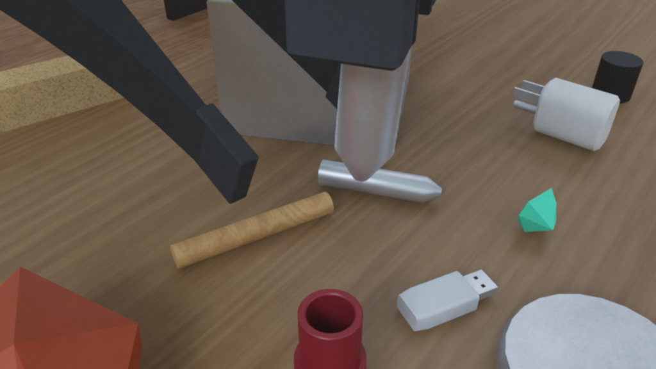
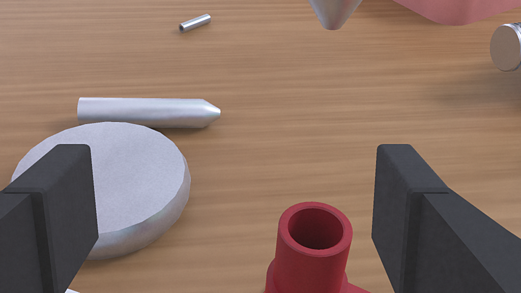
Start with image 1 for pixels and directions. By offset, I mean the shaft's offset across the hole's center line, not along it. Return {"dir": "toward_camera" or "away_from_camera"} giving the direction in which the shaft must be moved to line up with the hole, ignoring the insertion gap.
{"dir": "away_from_camera"}

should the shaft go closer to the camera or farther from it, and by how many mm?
farther from the camera, 4.4 mm

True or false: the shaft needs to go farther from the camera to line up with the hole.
True

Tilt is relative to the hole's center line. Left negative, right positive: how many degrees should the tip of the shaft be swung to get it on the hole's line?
4°

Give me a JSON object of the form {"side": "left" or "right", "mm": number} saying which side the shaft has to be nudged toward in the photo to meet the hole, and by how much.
{"side": "left", "mm": 7.6}
